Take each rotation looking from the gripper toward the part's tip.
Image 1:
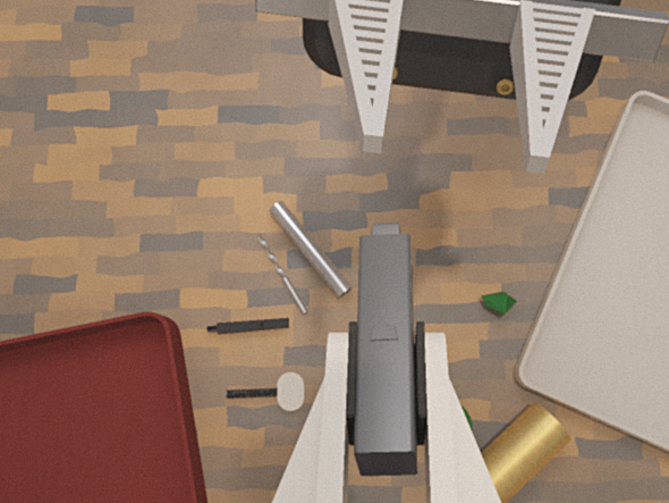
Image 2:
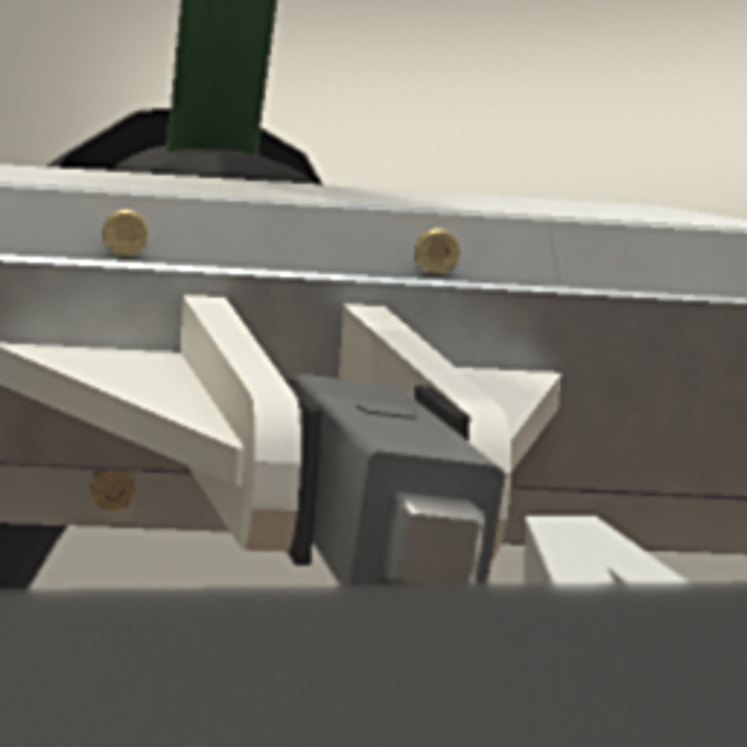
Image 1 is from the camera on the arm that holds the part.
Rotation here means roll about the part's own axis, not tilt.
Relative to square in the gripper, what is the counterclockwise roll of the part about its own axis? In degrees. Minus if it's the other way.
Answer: 4.4
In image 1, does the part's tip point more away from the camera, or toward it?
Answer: Away
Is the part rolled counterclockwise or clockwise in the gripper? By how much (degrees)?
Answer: 4.4° counterclockwise
